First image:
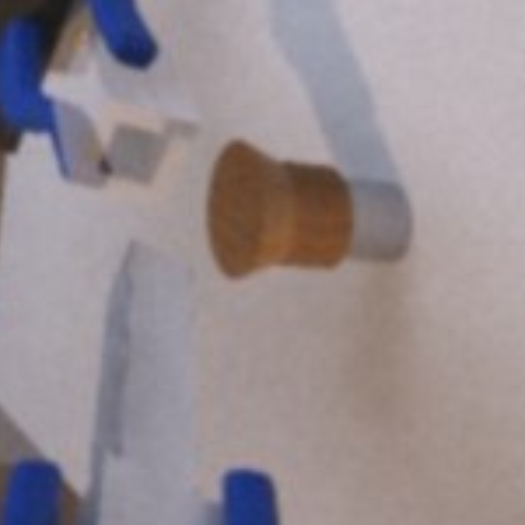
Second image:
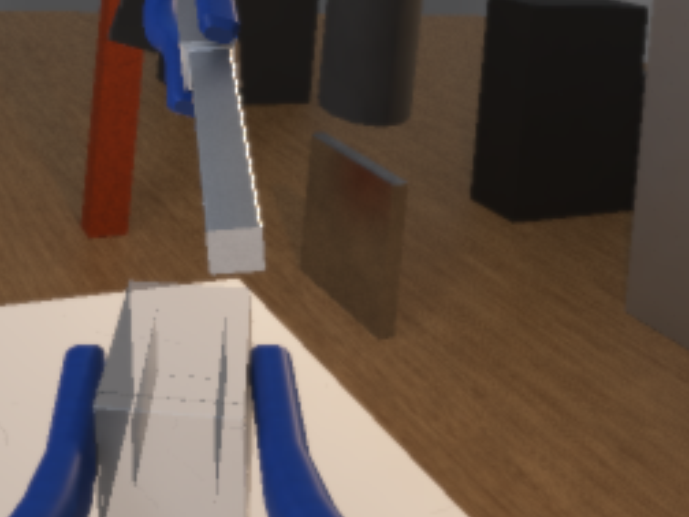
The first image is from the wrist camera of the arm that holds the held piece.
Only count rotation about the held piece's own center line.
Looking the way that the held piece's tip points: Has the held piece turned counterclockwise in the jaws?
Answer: no
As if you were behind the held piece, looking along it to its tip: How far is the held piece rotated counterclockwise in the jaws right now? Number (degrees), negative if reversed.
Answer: -24
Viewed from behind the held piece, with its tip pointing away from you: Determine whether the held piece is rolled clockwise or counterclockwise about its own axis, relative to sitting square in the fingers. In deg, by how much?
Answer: clockwise, 24°
